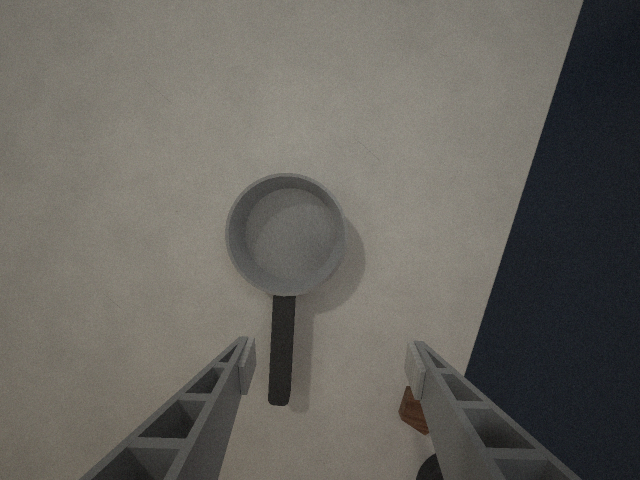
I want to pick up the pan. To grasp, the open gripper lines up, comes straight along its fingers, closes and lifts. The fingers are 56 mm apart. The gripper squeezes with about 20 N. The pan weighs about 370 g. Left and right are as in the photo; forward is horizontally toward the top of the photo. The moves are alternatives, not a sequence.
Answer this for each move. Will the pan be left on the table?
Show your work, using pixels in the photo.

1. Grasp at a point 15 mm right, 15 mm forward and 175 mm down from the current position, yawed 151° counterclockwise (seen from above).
Open fingertips: (316, 243) and (366, 272)
Their height above the table: 45 mm
Way in: clear.
Between the pads: nothing. They close 4 mm short of it.
Answer: Yes

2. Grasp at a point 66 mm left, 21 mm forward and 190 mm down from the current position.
Open fingertips: (235, 249) and (289, 250)
Their height above the table: 30 mm
Way in: a finger hits the pan at (230, 258).
Answer: Yes
